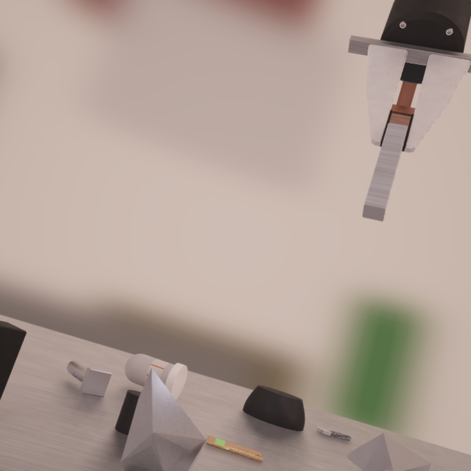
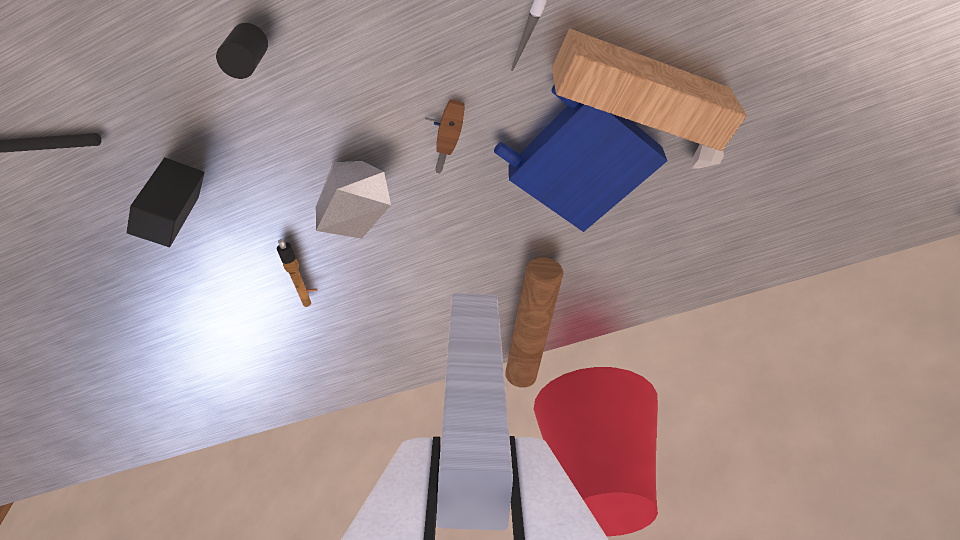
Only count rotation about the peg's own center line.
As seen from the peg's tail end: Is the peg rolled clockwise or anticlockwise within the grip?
clockwise
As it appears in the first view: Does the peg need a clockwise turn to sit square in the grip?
yes
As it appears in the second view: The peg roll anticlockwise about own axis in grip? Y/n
no
